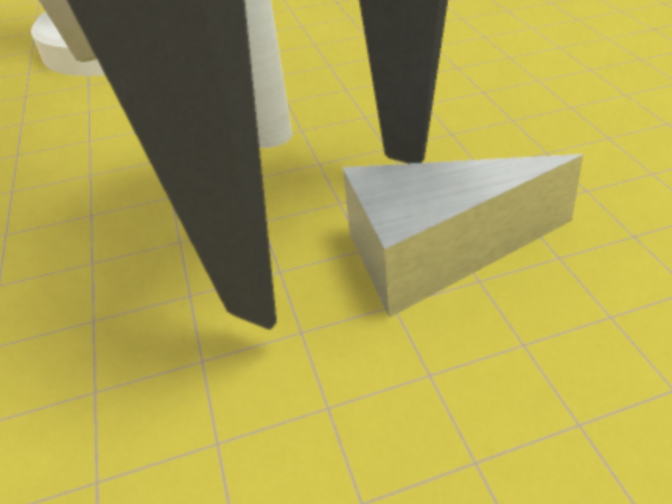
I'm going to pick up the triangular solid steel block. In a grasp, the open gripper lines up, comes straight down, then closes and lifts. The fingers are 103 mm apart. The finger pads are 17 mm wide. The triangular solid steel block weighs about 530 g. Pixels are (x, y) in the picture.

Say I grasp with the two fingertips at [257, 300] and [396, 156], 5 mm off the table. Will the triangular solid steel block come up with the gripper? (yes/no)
no
